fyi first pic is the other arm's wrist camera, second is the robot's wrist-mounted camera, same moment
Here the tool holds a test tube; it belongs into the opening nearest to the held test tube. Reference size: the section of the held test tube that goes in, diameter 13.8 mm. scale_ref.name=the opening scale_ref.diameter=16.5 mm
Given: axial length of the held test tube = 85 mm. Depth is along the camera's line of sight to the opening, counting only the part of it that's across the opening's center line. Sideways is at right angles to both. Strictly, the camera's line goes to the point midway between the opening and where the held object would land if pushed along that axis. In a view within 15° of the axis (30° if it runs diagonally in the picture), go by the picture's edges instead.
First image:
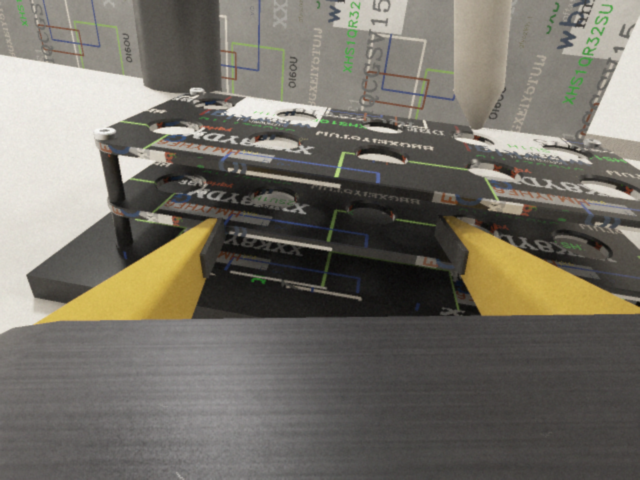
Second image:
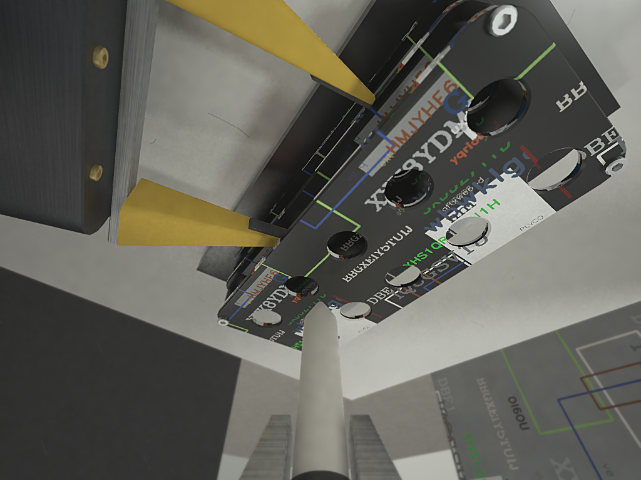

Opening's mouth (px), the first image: [493, 170]
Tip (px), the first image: [476, 127]
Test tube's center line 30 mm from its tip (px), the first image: [481, 24]
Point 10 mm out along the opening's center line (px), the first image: [504, 138]
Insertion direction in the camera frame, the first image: [-0.09, 0.85, 0.51]
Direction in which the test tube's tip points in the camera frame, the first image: [0.22, 0.75, 0.62]
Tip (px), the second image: [320, 304]
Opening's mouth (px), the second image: [300, 288]
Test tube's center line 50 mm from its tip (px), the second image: [320, 402]
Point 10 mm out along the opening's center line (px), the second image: [299, 305]
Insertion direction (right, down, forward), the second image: [0.00, -0.68, 0.73]
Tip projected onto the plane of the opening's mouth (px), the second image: [320, 286]
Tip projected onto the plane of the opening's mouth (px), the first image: [467, 159]

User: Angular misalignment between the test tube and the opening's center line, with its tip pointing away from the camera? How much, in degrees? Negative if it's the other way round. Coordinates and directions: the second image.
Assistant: 20

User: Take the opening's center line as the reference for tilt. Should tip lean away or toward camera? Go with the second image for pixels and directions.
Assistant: toward

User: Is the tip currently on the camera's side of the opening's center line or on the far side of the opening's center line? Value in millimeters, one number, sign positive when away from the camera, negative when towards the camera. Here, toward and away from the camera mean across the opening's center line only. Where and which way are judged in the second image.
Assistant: -2

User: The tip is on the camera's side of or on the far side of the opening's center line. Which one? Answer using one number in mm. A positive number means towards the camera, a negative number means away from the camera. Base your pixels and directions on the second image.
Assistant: 2

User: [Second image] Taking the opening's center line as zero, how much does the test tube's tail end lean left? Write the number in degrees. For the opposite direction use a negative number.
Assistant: 1

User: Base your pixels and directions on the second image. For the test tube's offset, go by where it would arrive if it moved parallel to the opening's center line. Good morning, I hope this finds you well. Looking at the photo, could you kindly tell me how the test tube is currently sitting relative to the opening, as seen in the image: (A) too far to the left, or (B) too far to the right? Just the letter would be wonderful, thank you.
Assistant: B

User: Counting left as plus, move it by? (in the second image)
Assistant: 10 mm
